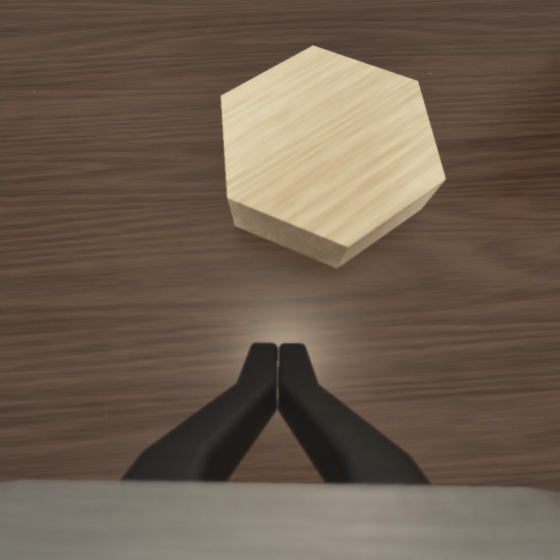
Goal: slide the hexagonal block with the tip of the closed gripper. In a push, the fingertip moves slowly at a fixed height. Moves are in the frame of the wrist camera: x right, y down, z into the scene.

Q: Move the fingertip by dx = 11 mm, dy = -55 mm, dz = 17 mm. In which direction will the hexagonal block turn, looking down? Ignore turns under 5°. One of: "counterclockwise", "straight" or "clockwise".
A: straight

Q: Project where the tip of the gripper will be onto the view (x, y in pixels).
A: (306, 205)
